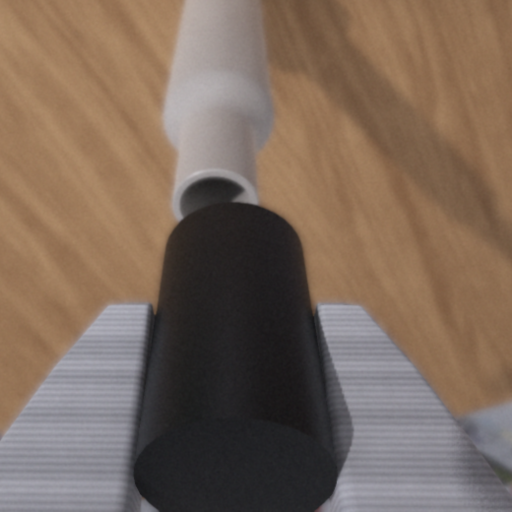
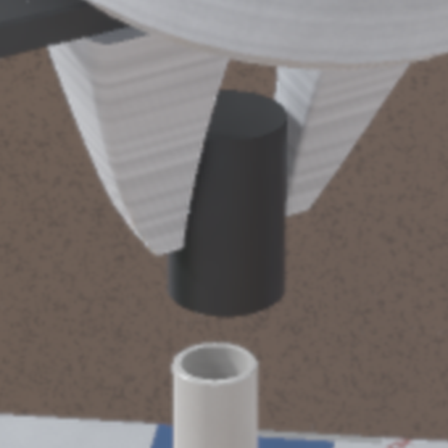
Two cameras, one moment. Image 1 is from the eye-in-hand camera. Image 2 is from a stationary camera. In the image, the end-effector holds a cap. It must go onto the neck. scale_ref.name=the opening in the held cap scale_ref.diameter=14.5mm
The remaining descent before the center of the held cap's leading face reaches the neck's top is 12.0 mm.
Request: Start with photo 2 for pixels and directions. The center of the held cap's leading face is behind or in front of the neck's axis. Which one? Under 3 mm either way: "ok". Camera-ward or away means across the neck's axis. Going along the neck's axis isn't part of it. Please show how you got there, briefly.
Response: Photo 2: leading end at x=226, y=289, neck at x=215, y=362
Photo 1: leading end at x=233, y=256, neck at x=215, y=206
Let g be the gap along the axis, d the offset away from photo 2's camera, and s the offset to the right in photo 2
s ≈ 1.8 mm
In photo 2 it looks 11.4 mm out along the axis: 0.87 g + 0.5 d = 11.4
In photo 1 it looks 6.5 mm out along the axis: 0.61 g - 0.68 d + 0.41 s = 6.5
Solving: g = 11.9 mm, d = 2.2 mm
Answer: ok
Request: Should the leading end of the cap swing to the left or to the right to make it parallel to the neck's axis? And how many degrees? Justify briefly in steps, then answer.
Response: Leading end at x=226, y=289
30 mm back along its center line: x=226, y=114
If it were straight, that would be at x=226, y=114
The difference has a component of 0.0 px to the left
At about 6.63 px/mm, that's 0.0 / 6.63 = 0.0 mm
Its rear end leans asin(0.0 / 30) = 0° that way
Answer: 0 degrees
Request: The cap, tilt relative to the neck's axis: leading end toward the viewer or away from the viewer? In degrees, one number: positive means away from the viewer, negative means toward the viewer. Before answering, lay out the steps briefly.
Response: Leading end at x=226, y=289
30 mm back along its center line: x=226, y=114
If it were straight, that would be at x=226, y=114
The difference has a component of 0.0 px away from the viewer
At about 2.73 px/mm, that's 0.0 / 2.73 = 0.0 mm
Its rear end leans asin(0.0 / 30) = 0° that way
Answer: 0
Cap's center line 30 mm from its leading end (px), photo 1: x=235, y=479
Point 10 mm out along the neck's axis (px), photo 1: x=213, y=250
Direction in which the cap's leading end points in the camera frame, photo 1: [0.02, -0.54, 0.84]
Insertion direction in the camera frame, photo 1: [0.02, -0.54, 0.84]
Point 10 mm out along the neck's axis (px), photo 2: x=214, y=307
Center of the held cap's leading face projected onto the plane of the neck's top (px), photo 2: x=226, y=356
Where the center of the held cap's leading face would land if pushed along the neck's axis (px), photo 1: x=233, y=202
